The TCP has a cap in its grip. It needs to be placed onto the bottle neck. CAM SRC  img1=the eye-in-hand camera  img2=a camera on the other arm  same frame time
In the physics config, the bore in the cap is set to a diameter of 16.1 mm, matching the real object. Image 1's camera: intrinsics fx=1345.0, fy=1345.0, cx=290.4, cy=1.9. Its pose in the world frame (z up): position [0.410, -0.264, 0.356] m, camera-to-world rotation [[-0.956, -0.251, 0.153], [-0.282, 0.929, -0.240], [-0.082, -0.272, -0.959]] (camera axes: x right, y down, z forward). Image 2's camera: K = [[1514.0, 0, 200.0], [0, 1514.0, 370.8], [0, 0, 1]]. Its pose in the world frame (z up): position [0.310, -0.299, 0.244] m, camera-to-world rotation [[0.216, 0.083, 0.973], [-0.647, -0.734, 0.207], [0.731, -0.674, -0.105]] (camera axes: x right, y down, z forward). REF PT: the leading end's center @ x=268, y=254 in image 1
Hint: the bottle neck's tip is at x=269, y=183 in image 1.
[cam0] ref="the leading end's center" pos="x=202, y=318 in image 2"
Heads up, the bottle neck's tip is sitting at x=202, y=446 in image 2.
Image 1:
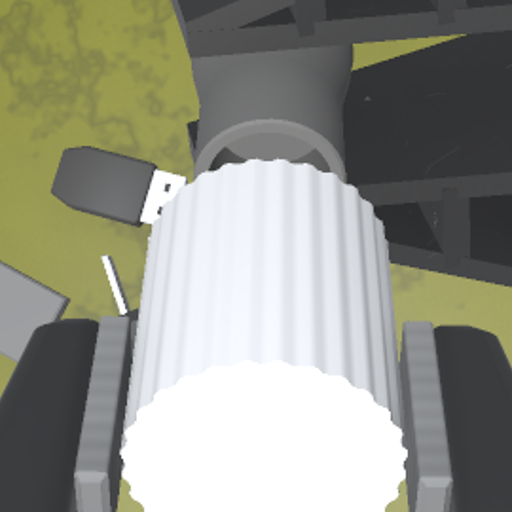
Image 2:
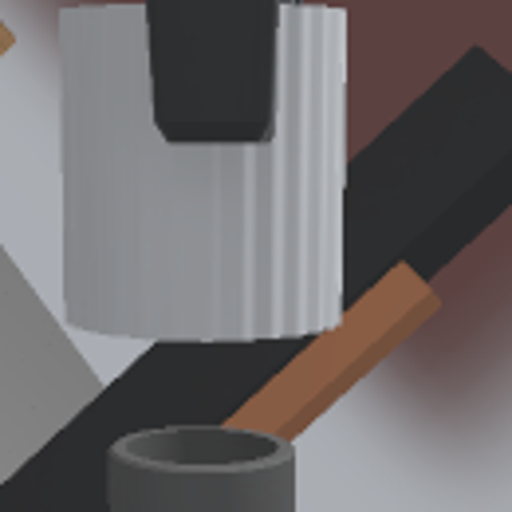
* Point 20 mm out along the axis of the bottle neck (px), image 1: x=266, y=333
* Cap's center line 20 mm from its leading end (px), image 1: x=264, y=428
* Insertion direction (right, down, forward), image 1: [0.00, -0.51, 0.86]
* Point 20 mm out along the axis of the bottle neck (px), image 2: x=202, y=192
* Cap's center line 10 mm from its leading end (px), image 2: x=203, y=190
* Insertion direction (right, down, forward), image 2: [0.00, 0.98, 0.18]
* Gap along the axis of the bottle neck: 10.2 mm
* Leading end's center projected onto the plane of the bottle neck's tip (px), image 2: x=202, y=446
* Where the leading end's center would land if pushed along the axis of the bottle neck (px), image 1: x=269, y=182
